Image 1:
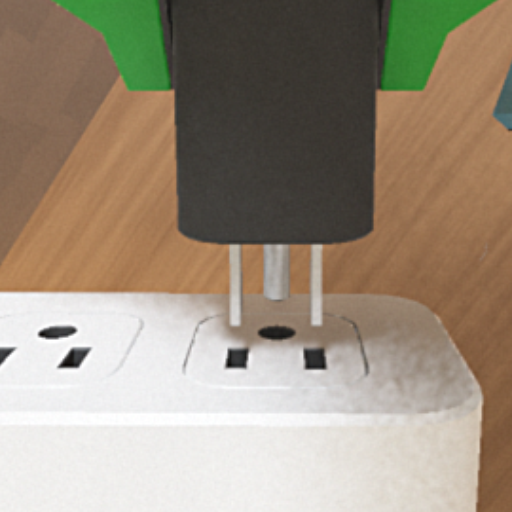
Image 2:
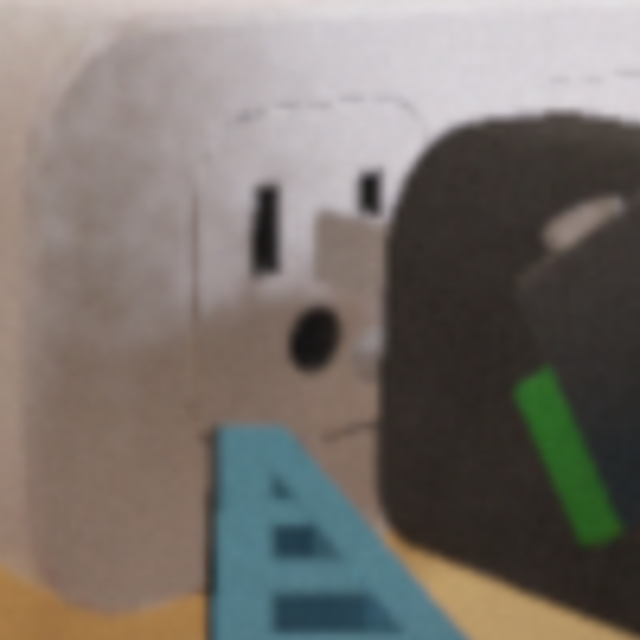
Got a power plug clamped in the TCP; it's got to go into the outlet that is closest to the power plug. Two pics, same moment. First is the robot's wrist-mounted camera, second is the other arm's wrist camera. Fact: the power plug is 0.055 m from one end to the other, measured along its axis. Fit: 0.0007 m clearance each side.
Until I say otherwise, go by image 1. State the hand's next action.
It's lined up and straight, so slide it straight in.
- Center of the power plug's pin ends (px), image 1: (276, 309)
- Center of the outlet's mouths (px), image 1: (276, 345)
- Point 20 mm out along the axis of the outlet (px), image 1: (276, 231)
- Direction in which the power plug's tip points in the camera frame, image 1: [0.00, 0.98, 0.17]
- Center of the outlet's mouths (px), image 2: (317, 276)
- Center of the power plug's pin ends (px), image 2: (368, 290)
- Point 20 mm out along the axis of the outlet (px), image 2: (480, 322)
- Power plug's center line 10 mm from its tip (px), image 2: (451, 313)
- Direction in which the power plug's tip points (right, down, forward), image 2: [-0.66, -0.19, 0.73]
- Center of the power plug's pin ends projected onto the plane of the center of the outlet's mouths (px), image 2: (317, 275)
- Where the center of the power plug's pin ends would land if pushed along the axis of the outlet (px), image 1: (276, 346)
